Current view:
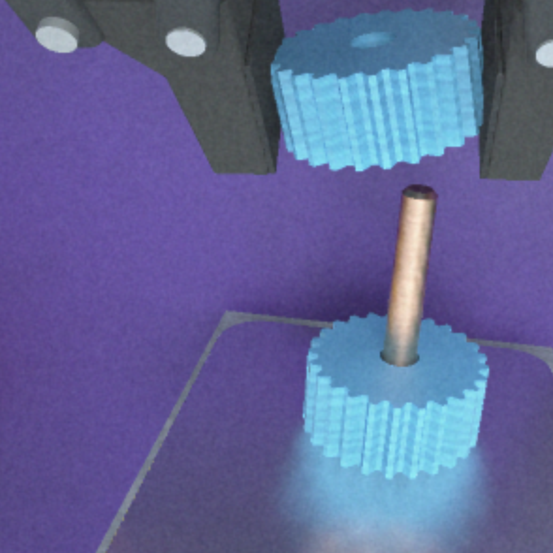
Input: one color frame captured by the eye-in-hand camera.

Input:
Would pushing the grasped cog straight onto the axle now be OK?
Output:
No. Tilt the grasped cog's back end 14° right and 8° away from the camera, pivoting on its leading end. Move the grasped cog 6.8 mm right and 2.2 mm away from the camera. Then push it straight on.
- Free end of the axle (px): (420, 188)
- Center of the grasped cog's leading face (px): (386, 124)
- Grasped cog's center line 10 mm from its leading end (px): (377, 65)
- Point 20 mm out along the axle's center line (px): (434, 72)
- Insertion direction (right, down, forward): [-0.13, 0.93, 0.35]
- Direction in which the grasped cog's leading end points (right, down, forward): [0.12, 0.87, 0.48]
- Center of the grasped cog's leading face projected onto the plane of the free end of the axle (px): (380, 188)
